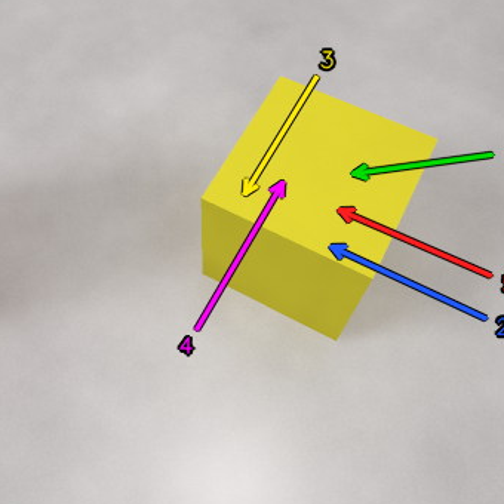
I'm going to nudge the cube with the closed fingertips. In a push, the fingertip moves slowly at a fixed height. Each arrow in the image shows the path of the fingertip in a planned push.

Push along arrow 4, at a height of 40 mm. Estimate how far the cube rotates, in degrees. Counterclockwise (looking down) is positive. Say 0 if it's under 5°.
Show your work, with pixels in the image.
The push goes from (197, 328) to (282, 183).
In the image, it goes mostly up.
The center of mass is at (309, 212). Projected to the push's height, it's at (315, 192).
The push's line passes left of the center of mass.
Pushing up, left of the center of mass, turns it clockwise.
Answer: -28
